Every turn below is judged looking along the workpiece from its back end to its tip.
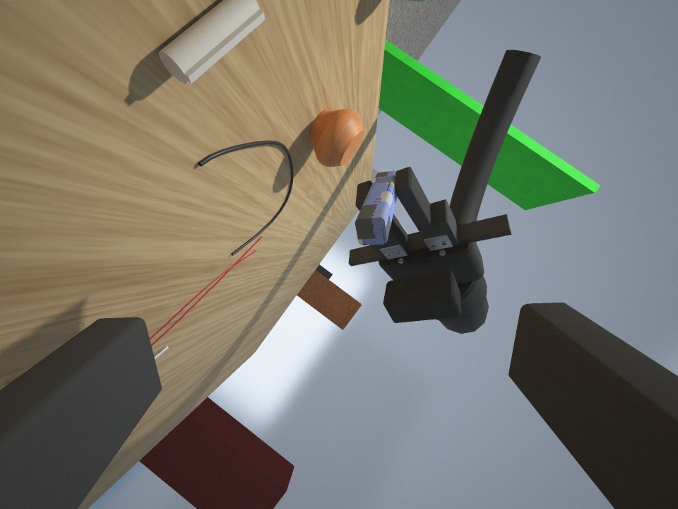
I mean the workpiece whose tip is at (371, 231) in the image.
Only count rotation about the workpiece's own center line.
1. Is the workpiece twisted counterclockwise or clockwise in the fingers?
counterclockwise

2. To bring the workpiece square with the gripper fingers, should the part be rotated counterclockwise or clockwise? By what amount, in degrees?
clockwise, 14°
